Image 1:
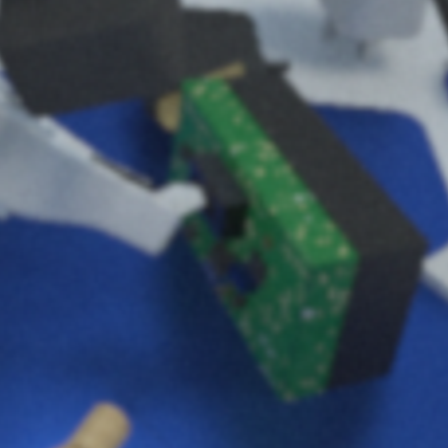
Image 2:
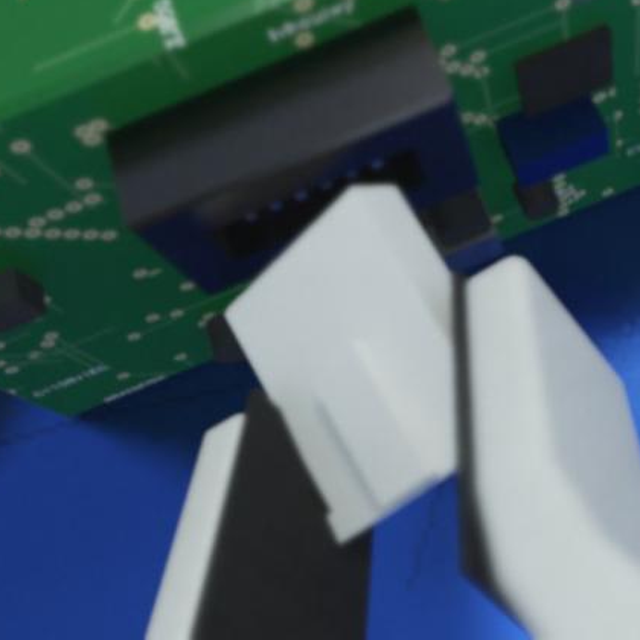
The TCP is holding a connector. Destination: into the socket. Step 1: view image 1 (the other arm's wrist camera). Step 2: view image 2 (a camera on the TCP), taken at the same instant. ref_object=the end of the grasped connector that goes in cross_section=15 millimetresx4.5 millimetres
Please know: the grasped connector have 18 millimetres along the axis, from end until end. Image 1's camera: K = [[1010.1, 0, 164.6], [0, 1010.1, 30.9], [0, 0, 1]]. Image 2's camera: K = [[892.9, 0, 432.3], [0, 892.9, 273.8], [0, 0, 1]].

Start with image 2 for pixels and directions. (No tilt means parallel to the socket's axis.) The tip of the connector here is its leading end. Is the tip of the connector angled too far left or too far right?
Too far left
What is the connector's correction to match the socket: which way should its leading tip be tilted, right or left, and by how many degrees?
Right, 12 degrees
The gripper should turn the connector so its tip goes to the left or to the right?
So the tip goes to the right.
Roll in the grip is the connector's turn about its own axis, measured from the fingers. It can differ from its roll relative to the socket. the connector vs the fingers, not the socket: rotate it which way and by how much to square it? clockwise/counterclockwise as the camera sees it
clockwise, 12°
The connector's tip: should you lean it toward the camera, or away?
away
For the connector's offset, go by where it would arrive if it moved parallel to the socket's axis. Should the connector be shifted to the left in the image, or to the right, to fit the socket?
It should be shifted to the right.
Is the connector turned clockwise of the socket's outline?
No.
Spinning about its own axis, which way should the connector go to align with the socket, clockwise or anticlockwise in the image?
It should go clockwise.
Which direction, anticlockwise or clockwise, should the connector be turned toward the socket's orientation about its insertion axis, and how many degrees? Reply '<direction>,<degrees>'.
clockwise,32
